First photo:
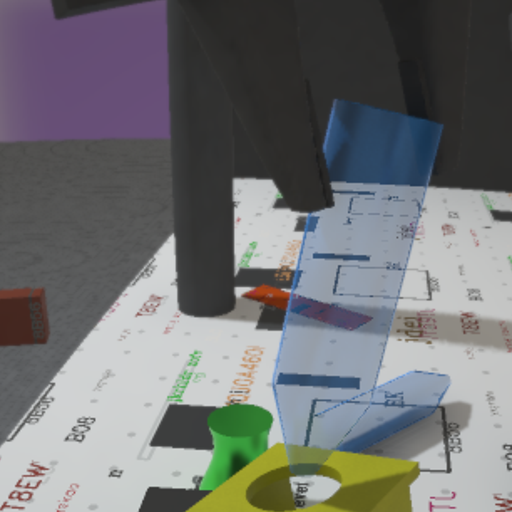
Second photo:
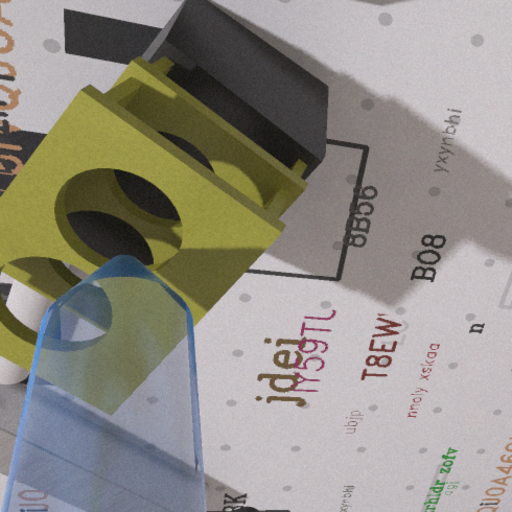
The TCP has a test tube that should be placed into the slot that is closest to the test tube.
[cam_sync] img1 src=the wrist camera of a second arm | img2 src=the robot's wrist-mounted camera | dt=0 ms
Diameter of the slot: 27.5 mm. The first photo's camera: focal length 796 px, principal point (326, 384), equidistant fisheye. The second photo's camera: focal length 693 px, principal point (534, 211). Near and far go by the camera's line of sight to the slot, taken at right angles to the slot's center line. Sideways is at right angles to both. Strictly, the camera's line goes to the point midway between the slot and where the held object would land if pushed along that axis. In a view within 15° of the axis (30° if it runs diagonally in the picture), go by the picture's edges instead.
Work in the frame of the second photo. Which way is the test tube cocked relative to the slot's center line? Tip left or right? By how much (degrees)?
18° left

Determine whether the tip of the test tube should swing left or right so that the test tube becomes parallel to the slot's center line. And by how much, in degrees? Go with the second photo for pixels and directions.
18° right

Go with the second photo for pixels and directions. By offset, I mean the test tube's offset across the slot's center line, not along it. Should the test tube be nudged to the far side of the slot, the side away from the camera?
No
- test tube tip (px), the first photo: (302, 471)
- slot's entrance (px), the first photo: (293, 486)
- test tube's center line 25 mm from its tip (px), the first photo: (322, 386)
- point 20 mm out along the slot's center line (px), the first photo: (280, 421)
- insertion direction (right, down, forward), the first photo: [0.16, 0.92, 0.36]
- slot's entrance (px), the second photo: (119, 223)
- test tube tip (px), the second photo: (124, 267)
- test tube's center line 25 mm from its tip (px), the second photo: (119, 336)
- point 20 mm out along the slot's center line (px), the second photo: (73, 269)
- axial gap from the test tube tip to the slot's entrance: 7.5 mm
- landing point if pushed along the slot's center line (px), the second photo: (138, 250)
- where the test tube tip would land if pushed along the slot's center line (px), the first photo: (306, 495)

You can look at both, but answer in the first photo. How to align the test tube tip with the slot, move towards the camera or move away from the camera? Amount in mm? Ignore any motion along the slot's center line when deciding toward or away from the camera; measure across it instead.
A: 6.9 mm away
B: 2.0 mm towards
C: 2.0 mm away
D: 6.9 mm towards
A

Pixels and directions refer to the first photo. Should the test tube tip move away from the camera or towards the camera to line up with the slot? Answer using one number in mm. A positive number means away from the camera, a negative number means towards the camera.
6.9

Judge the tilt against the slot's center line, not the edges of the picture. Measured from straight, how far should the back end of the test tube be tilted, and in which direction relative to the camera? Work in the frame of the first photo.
3°, away from the camera
